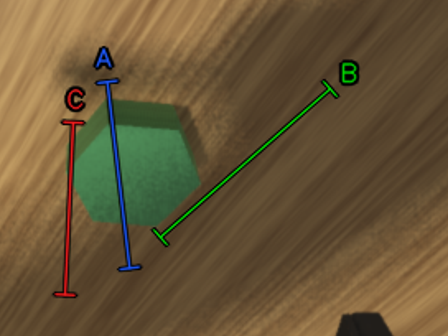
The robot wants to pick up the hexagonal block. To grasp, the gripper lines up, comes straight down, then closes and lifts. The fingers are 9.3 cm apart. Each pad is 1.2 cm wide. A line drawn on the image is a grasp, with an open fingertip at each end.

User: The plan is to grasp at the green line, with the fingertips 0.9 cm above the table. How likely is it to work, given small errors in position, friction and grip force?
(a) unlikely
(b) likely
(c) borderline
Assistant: a
